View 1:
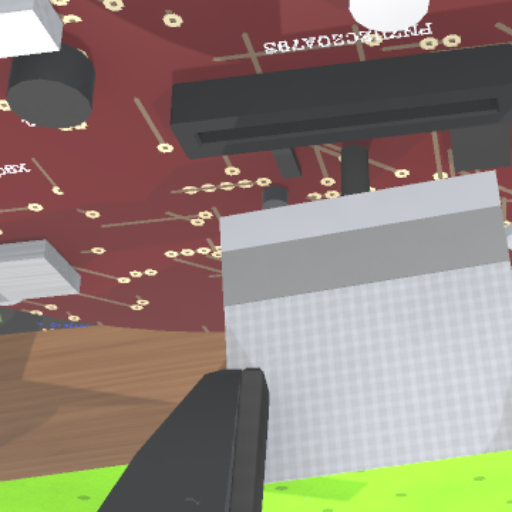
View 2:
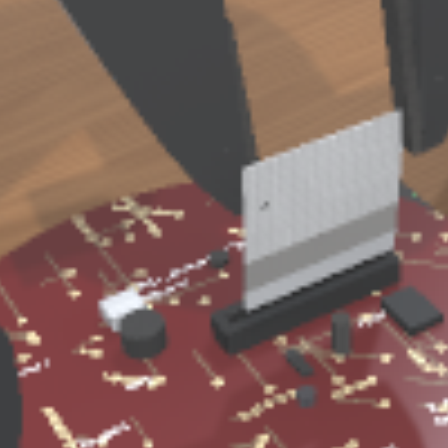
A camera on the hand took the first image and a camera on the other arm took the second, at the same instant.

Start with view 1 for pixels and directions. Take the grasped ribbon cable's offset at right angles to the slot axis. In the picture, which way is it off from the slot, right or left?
right
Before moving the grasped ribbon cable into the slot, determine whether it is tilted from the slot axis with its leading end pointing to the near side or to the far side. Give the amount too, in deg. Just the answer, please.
near side, 5 degrees
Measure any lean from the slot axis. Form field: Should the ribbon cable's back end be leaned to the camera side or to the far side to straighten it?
The back end should be leaned 5° to the camera side.
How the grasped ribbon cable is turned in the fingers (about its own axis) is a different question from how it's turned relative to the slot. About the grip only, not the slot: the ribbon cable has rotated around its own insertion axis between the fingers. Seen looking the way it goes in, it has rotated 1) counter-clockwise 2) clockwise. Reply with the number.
1
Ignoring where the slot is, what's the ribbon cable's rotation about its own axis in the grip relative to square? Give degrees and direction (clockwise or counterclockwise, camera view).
9° counterclockwise
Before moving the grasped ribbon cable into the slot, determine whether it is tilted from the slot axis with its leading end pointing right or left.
left
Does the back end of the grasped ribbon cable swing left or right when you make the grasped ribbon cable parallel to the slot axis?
left
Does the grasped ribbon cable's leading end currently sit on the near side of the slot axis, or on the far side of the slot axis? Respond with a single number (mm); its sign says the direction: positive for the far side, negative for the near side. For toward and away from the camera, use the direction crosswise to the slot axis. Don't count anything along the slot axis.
5
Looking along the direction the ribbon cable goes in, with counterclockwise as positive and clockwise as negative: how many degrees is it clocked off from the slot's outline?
3°
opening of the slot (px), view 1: (345, 123)
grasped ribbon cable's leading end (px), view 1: (355, 195)
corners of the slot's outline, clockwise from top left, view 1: (196, 134), (495, 99), (496, 111), (202, 145)
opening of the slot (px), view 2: (307, 286)
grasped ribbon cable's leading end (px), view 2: (321, 277)
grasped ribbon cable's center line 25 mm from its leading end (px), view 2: (326, 156)
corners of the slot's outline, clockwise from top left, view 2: (226, 316), (379, 251), (385, 257), (231, 322)
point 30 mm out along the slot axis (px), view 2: (295, 138)
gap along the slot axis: 5 mm
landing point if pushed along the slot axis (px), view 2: (323, 302)
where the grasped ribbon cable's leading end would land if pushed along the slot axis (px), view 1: (354, 151)
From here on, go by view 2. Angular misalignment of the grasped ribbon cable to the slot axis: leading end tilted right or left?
left
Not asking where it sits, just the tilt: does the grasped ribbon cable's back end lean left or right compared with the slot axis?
right
